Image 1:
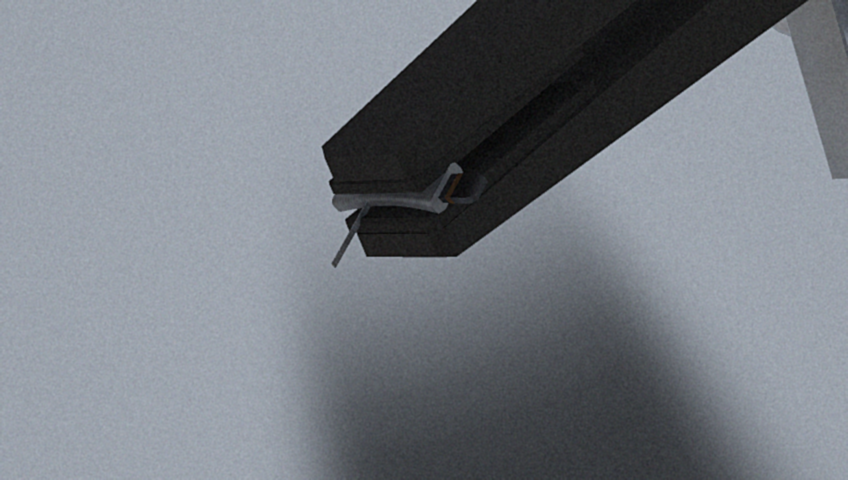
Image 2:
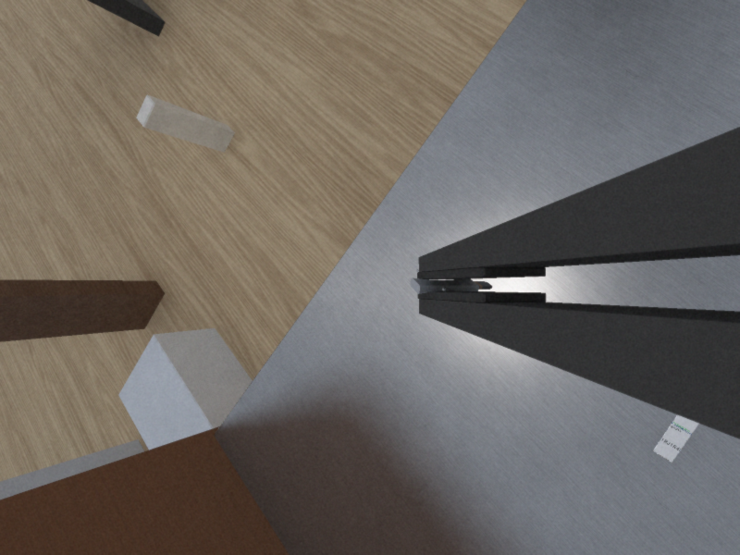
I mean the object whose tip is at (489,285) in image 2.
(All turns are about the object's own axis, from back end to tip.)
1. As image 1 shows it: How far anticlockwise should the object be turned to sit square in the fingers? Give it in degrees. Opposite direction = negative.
-23
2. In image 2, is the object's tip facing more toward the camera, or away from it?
Away
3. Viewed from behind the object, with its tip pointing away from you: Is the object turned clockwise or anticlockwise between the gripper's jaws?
Clockwise
